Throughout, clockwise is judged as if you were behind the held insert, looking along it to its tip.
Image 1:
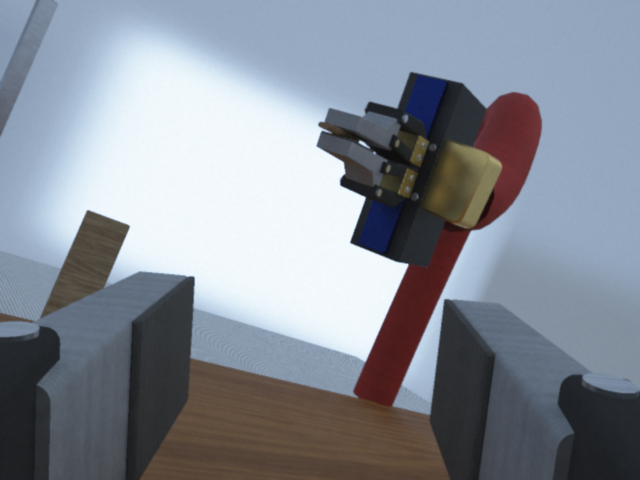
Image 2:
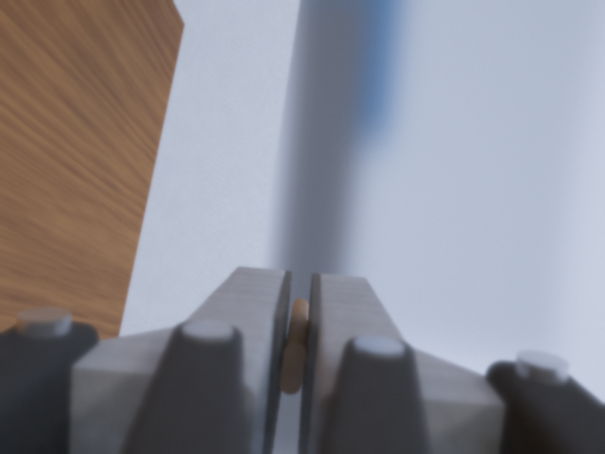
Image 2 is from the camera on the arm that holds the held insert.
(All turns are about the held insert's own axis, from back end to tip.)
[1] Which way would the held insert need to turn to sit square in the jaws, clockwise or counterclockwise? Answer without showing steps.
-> counterclockwise
